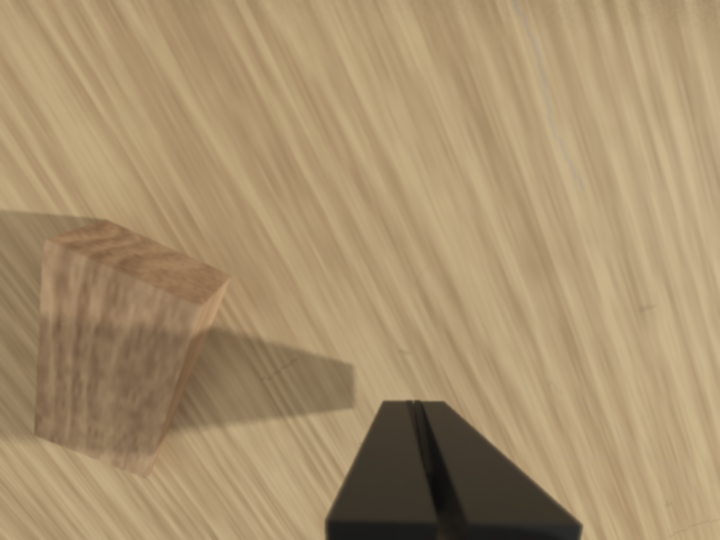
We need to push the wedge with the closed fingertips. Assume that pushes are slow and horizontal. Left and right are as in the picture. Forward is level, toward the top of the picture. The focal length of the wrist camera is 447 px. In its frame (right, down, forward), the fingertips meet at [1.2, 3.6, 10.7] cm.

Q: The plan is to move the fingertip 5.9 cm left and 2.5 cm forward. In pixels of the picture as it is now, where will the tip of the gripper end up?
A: [152, 321]

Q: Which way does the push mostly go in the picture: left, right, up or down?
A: left

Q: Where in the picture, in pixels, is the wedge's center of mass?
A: [125, 343]

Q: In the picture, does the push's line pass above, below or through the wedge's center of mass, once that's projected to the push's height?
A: Above it

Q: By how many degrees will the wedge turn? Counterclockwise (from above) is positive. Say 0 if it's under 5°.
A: 25
